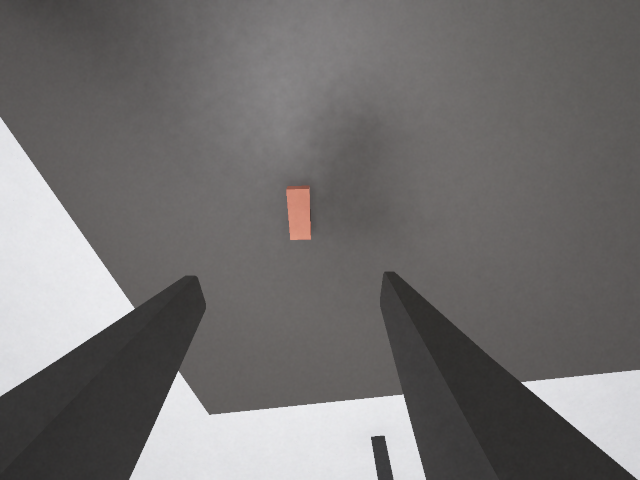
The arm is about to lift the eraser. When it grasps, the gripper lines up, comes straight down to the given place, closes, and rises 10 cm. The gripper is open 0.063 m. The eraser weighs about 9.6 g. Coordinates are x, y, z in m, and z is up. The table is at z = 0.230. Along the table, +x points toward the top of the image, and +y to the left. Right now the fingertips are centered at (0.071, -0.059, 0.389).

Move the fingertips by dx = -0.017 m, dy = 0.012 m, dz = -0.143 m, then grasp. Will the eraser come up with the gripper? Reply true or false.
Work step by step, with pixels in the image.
Open fingertips: (258, 201) and (328, 200)
Their height above the table: 0.016 m
Way in: clear.
Between the pads: nothing. They close 0.005 m short of it.
Answer: false

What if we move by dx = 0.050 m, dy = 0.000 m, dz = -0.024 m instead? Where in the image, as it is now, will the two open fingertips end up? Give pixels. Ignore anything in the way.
(198, 130) and (382, 127)

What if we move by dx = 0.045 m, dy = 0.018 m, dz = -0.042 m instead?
(176, 140) and (328, 137)

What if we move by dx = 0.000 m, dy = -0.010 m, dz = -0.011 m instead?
(240, 272) and (401, 269)

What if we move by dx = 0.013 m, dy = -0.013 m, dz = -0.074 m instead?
(271, 192) and (377, 190)

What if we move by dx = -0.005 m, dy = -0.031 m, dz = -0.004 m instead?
(292, 293) and (460, 289)

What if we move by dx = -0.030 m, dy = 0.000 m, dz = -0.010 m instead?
(226, 329) and (368, 326)

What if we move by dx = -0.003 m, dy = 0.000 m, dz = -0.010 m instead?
(215, 279) and (374, 276)
